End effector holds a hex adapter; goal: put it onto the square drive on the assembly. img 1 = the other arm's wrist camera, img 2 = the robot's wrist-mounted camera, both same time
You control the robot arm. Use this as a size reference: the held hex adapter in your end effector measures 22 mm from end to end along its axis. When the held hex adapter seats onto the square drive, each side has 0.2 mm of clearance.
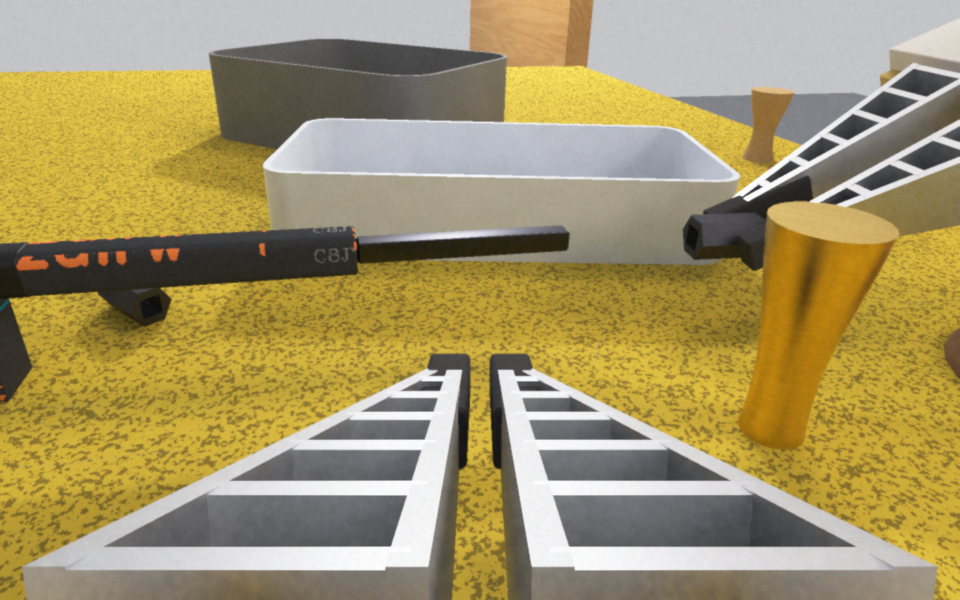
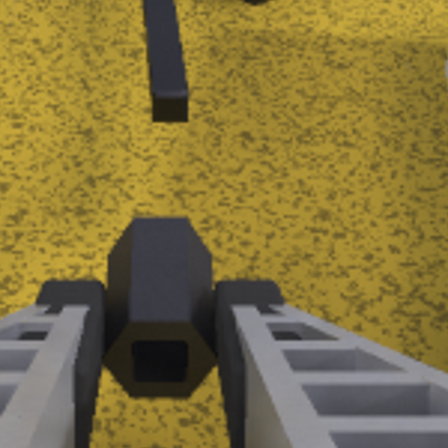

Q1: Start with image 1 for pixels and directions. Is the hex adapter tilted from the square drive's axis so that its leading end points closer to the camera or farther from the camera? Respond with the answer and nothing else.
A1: farther
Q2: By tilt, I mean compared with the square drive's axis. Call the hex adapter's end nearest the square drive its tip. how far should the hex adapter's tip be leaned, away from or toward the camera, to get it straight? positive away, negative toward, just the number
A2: -2°
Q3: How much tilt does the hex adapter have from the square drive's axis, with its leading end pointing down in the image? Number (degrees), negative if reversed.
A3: -1
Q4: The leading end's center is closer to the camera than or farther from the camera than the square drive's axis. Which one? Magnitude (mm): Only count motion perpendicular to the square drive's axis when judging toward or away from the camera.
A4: 3.2 mm closer
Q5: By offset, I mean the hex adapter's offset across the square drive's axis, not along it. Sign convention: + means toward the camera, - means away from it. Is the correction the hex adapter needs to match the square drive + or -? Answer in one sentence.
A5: The correction is -.
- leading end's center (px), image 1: (692, 237)
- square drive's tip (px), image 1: (566, 237)
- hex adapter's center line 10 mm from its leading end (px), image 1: (721, 236)
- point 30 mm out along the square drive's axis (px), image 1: (655, 232)
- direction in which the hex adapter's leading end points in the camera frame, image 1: [-0.99, 0.05, -0.16]
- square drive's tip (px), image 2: (170, 109)
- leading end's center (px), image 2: (159, 252)
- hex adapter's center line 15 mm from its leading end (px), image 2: (159, 322)
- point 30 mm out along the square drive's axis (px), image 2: (182, 204)
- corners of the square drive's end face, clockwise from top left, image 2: (155, 95), (186, 95), (185, 122), (155, 122)
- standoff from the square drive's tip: 40.9 mm
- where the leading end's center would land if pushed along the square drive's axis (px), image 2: (148, 113)
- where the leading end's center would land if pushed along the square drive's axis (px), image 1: (570, 244)
